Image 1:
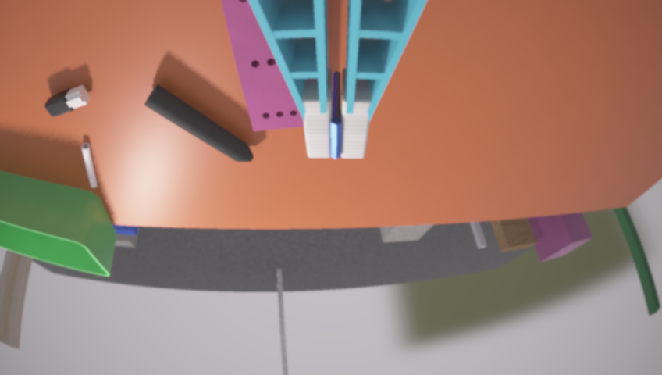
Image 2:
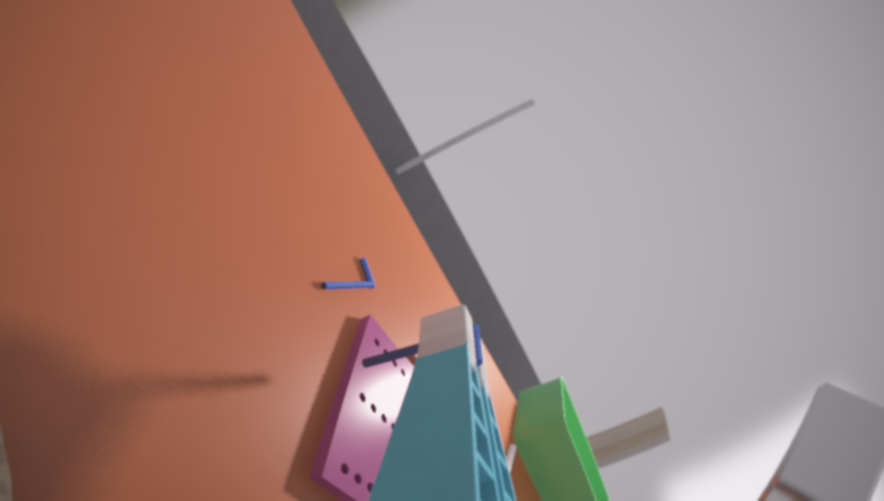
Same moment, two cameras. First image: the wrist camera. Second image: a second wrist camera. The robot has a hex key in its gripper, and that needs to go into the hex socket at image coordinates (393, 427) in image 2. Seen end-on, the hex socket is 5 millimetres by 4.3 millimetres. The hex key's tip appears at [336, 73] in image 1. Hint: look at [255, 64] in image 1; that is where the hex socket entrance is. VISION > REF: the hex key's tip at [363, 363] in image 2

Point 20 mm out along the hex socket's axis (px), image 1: [251, 85]
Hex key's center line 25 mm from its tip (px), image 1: [336, 106]
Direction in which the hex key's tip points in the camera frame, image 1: [0.02, -0.86, 0.50]
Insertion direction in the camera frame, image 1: [-0.10, -0.84, 0.54]
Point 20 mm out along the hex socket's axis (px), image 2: [427, 418]
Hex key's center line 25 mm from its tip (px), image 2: [415, 349]
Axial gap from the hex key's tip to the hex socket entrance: 12.4 mm
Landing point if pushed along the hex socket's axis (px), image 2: [342, 371]
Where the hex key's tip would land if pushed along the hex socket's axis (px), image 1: [334, 61]
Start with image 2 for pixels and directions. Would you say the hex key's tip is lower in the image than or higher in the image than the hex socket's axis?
Higher
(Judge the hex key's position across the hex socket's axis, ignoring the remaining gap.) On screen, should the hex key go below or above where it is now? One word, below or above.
below
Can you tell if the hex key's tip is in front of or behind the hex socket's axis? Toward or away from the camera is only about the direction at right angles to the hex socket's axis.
In front
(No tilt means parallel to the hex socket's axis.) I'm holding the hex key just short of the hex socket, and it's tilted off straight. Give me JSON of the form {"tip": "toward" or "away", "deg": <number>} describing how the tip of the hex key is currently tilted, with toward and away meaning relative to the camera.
{"tip": "toward", "deg": 7}
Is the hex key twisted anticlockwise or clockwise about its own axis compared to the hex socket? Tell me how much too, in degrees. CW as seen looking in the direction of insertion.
Can't tell exactly from this view: probably between 4° clockwise and 30° anticlockwise. A closer look or another angle would help.
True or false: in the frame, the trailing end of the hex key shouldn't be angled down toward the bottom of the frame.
True
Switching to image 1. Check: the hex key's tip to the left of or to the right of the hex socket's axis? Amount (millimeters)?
43.0 mm right
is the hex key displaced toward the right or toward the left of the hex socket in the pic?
toward the right
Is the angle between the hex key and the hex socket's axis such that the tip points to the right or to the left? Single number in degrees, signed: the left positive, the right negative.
-7
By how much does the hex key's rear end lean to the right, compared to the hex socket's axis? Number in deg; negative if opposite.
-7
